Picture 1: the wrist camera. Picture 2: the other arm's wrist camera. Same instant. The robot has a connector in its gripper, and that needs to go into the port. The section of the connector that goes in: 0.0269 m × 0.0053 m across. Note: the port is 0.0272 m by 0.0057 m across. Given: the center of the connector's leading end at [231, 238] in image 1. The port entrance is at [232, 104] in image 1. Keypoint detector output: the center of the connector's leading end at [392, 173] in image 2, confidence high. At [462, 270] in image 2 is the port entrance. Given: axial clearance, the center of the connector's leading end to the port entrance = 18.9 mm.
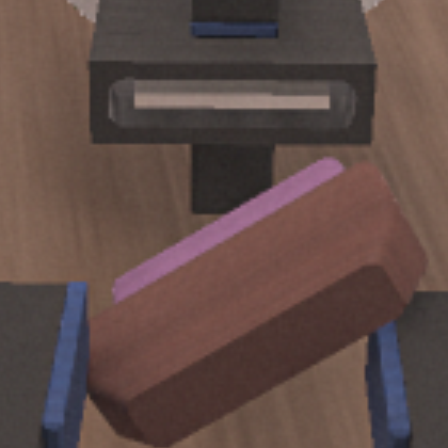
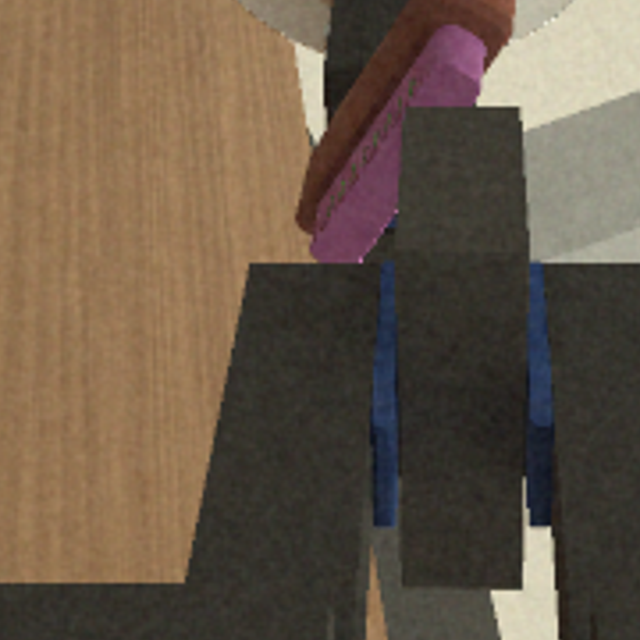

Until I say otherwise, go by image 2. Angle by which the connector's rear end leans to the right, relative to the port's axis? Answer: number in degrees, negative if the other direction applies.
3
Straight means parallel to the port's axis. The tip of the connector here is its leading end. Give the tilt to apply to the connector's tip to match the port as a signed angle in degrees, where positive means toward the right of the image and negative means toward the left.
+3°
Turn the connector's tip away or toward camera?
toward
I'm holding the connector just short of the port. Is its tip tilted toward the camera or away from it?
Away from the camera.
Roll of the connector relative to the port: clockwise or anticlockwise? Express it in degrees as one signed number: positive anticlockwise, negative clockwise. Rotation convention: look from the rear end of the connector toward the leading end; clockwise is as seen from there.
31
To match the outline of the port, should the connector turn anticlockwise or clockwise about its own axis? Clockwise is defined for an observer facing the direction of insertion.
Clockwise
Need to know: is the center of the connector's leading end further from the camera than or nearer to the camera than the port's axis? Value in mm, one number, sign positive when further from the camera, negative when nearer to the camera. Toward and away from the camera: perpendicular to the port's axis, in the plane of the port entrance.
0.5
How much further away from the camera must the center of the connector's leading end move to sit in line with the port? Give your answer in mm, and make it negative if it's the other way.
-0.5
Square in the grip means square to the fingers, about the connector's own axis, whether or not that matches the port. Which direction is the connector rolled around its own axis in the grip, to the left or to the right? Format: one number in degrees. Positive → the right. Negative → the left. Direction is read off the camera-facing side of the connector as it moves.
31
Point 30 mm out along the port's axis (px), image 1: [236, 229]
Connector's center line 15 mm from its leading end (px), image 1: [249, 303]
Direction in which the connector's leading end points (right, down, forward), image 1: [-0.11, -0.43, 0.90]
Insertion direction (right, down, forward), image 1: [-0.01, -0.49, 0.87]
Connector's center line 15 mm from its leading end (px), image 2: [405, 94]
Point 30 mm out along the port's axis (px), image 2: [462, 121]
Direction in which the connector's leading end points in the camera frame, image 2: [-0.06, 0.58, -0.82]
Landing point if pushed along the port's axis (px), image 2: [384, 272]
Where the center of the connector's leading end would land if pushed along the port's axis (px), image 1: [229, 160]
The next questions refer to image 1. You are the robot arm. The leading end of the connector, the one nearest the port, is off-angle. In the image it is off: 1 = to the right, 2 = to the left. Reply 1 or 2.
2
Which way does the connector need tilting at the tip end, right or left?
Right
